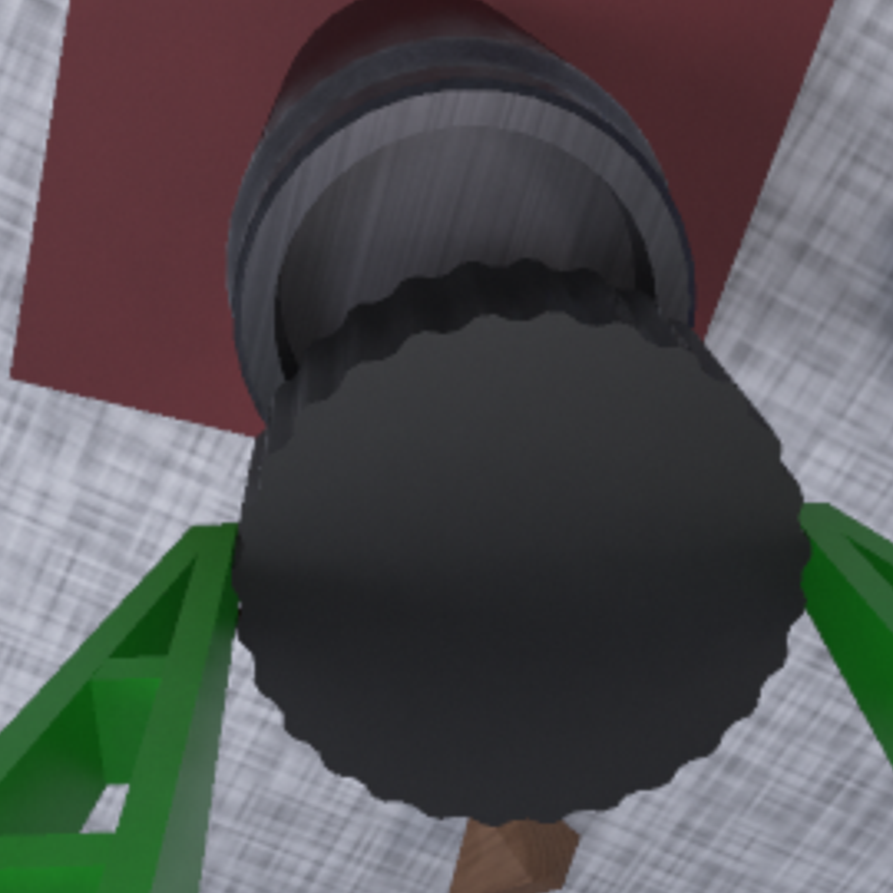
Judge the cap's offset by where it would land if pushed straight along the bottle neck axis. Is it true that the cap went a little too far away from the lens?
Yes
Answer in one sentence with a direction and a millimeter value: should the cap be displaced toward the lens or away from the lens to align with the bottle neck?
It should be displaced 18.2 mm toward the lens.
